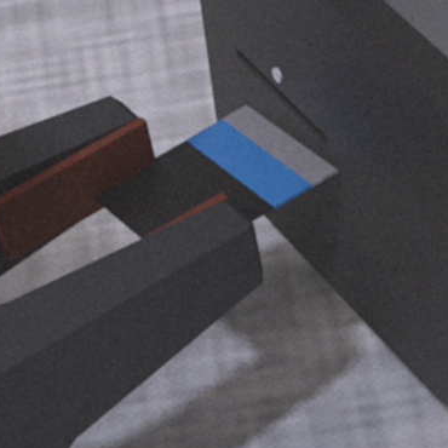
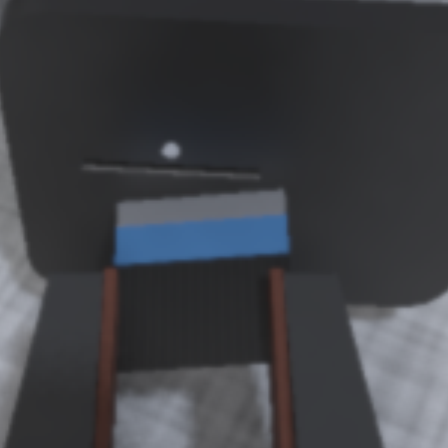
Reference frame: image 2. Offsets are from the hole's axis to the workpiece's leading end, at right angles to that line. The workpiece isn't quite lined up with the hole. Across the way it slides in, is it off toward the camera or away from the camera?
away
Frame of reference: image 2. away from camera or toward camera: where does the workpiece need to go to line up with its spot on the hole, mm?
toward camera, 3.6 mm
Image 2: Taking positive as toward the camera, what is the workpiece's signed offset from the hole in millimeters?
-3.6 mm
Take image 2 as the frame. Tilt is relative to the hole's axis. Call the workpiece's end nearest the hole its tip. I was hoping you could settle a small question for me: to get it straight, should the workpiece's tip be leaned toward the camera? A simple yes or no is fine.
No
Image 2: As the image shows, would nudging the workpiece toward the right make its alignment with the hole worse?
Yes
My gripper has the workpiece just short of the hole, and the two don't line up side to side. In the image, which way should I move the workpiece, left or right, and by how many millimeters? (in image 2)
Left, 4.2 mm
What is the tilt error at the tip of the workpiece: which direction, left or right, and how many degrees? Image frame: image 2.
Left, 3°
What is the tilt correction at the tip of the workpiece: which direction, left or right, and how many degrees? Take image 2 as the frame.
Right, 3°
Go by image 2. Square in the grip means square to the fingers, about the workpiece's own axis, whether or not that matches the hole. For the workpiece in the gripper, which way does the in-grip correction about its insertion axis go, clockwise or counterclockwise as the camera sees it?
clockwise
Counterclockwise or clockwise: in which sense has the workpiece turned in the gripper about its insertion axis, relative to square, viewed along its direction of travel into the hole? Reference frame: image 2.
Counterclockwise
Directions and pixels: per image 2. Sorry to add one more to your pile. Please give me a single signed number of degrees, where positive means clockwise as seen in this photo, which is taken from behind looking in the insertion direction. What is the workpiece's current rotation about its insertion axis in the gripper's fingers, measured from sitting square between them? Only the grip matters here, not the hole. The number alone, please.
-8
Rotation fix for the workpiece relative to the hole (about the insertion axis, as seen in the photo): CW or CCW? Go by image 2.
CW
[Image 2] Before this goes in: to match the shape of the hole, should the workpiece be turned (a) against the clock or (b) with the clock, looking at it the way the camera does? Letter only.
b
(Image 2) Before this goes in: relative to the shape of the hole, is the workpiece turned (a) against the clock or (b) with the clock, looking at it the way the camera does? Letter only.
a
